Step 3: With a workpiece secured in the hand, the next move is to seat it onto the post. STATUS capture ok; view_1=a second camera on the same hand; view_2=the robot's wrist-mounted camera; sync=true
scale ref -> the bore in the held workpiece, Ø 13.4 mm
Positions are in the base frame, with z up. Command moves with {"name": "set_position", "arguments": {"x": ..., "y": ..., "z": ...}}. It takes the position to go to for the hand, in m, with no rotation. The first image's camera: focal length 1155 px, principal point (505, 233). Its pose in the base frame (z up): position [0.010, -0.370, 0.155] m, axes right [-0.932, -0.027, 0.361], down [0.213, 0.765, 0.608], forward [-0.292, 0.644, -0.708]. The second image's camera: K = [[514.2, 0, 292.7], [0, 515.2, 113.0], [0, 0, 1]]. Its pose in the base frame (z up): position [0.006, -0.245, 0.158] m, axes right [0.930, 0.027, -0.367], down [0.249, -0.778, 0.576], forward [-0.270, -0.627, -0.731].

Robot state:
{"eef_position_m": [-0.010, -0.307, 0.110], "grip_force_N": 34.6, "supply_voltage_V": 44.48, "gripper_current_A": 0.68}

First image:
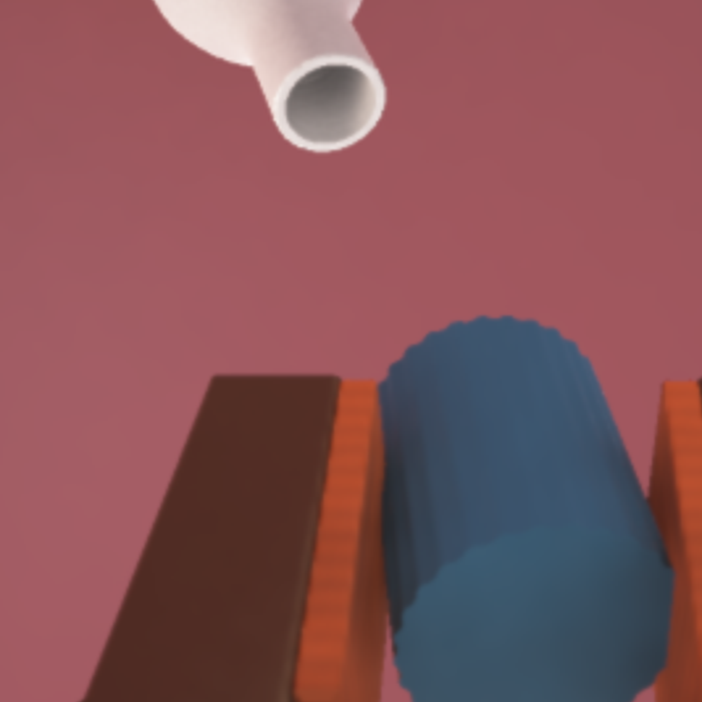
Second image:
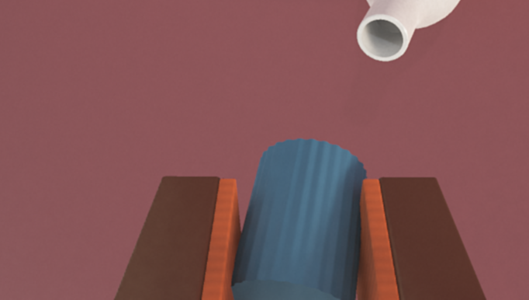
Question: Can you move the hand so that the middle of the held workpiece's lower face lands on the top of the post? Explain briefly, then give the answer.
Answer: Now at [-0.010, -0.307, 0.110]
Move by [0.000, 0.000, -0.044]
x: -0.010 + 0.000 = -0.010
y: -0.307 + 0.000 = -0.307
z: 0.110 - 0.044 = 0.066
Answer: {"name": "set_position", "arguments": {"x": -0.010, "y": -0.307, "z": 0.066}}
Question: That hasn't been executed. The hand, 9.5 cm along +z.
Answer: {"name": "set_position", "arguments": {"x": -0.010, "y": -0.307, "z": 0.205}}
